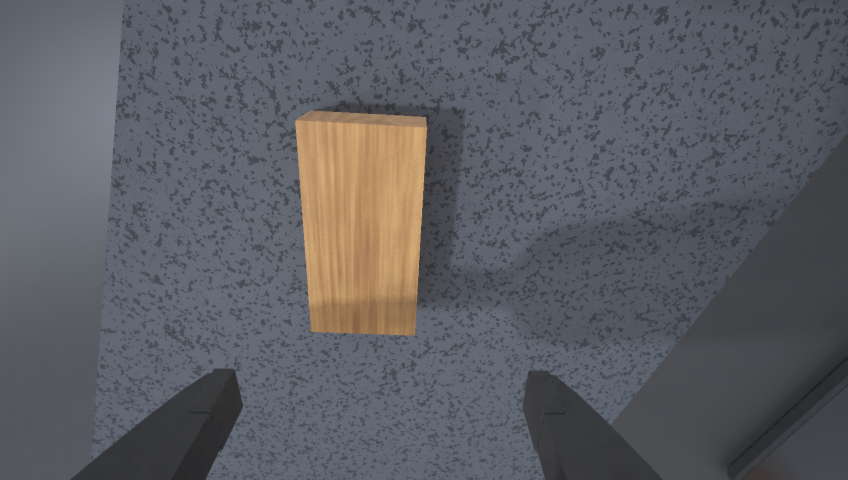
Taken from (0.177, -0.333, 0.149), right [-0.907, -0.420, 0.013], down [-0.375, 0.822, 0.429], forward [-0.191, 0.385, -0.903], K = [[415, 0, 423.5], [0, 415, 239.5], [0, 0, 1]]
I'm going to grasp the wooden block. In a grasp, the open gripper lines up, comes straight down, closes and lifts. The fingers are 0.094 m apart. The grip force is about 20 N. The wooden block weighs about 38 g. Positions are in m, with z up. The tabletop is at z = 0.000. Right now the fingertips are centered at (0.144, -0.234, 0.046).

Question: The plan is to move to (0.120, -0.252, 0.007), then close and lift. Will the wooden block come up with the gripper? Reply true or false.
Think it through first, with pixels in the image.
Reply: Open fingertips: (346, 303) and (574, 305)
Their height above the table: 0.007 m
Way in: a finger hits the wooden block at (338, 304).
Answer: false

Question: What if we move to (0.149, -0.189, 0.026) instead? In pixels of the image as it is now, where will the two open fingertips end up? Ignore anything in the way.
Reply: (220, 422) and (448, 423)

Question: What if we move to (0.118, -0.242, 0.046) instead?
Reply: (322, 395) and (602, 396)

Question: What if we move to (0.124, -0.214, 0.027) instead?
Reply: (296, 399) and (531, 400)

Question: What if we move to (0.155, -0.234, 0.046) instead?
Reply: (207, 377) and (496, 379)

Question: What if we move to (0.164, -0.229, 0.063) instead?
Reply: (143, 422) and (469, 423)

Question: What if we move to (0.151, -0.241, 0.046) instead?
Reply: (224, 367) and (517, 369)

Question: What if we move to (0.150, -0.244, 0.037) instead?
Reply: (241, 340) and (518, 343)

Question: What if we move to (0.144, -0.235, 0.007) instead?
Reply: (278, 313) and (504, 315)
